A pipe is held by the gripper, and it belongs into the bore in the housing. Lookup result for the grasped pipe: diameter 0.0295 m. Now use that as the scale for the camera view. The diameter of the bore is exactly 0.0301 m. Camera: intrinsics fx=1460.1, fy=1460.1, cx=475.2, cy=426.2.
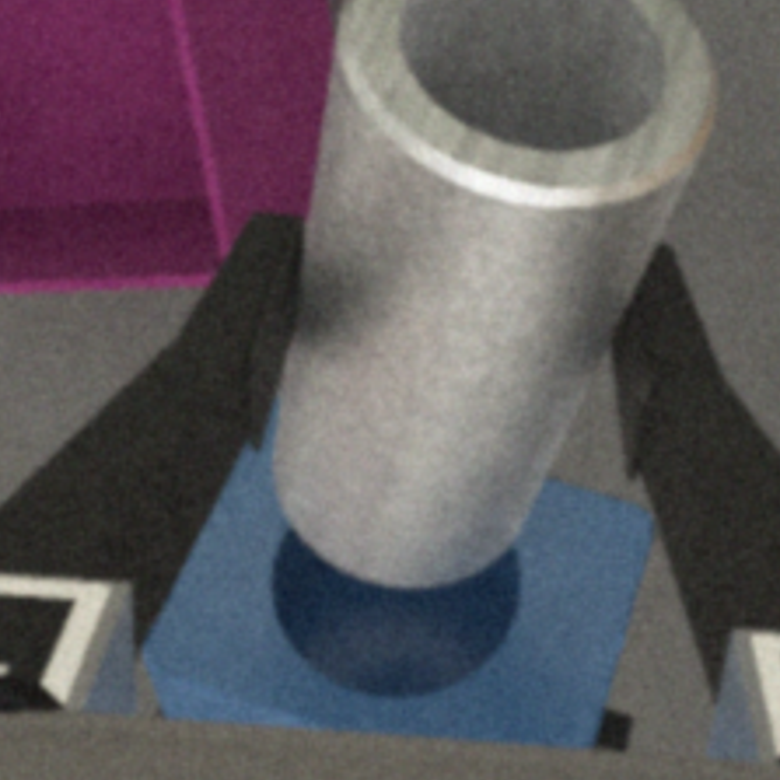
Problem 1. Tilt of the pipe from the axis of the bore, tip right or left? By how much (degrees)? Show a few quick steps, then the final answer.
Tip at (404, 468)
50 mm back along its center line: (493, 177)
If it were straight, that would be at (413, 177)
The difference has a component of 80.8 px right
At about 11.93 px/mm, that's 80.8 / 11.93 = 6.8 mm
Its rear end leans asin(6.8 / 50) = 8° that way, so its tip points left
Answer: 8 deg left
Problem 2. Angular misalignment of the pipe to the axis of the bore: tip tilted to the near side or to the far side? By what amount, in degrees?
1 deg to the near side
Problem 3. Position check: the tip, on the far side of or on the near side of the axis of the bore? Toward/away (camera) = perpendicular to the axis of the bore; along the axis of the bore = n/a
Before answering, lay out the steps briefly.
Tip at (404, 468), bore at (397, 578)
Gap along the axis ≈ 16.8 mm
Pushed straight in, it lands at (402, 534)
Its miss has a component of 44.3 px to the far side
Scale that way ≈ 7.44 px/mm
Offset = 44.3 / 7.44 = 6.0 mm
Answer: Far side
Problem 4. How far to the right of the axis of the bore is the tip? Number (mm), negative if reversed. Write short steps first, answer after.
Tip at (404, 468), bore at (397, 578)
Gap along the axis ≈ 16.8 mm
Pushed straight in, it lands at (402, 534)
Its miss has a component of 4.2 px right
Scale that way ≈ 8.23 px/mm
Offset = 4.2 / 8.23 = 0.5 mm
Answer: 0.5
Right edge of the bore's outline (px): (521, 581)
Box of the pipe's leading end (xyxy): [273, 359, 530, 587]
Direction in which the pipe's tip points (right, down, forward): [-0.19, 0.51, 0.84]
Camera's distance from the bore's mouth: 17.7 cm
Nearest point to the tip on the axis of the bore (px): (398, 515)
